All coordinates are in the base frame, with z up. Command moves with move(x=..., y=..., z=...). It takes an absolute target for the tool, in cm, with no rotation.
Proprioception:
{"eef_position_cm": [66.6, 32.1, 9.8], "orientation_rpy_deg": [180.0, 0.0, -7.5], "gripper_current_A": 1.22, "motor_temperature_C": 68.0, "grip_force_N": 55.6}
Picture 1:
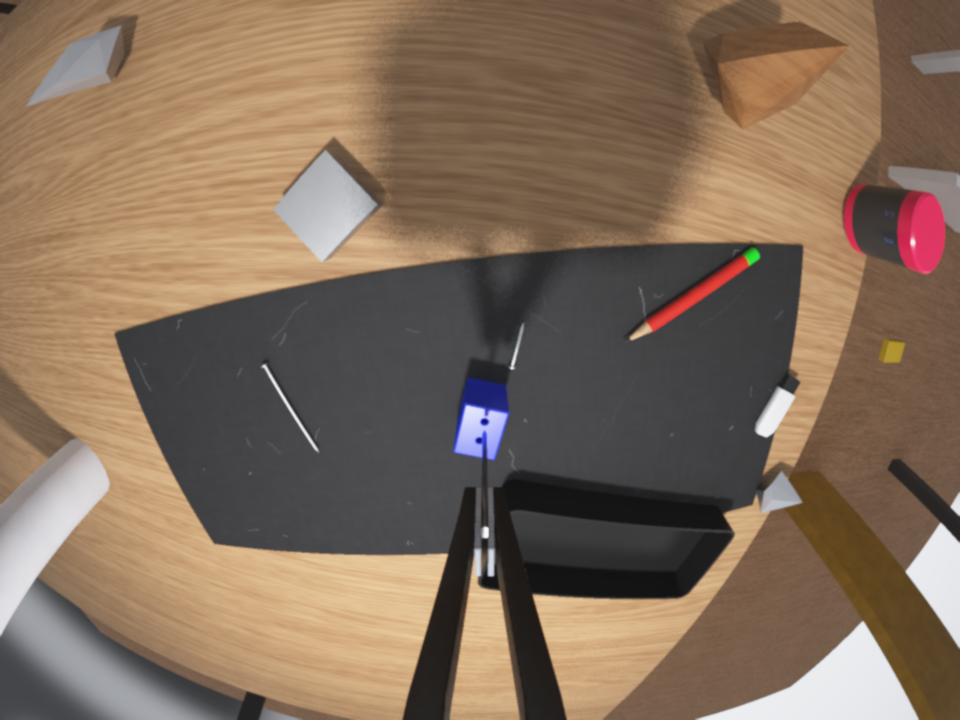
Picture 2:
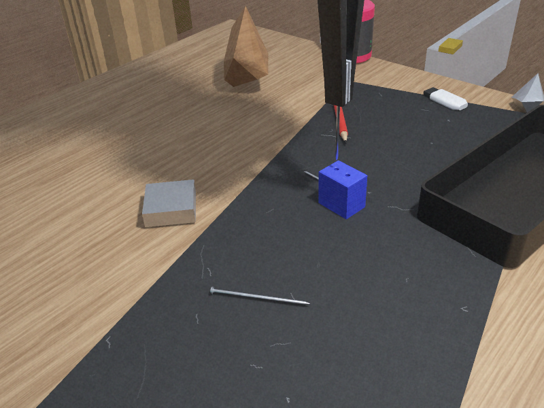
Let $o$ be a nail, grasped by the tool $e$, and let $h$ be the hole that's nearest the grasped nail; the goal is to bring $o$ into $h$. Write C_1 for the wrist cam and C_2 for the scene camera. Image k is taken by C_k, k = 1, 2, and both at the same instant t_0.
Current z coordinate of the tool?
9.8 cm
